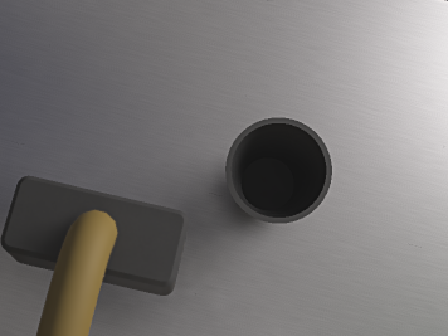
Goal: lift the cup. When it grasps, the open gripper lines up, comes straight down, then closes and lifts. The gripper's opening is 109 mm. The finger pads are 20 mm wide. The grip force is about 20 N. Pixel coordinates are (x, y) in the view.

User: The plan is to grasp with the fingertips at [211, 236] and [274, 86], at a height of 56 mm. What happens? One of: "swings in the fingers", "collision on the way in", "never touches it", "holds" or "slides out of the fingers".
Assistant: holds
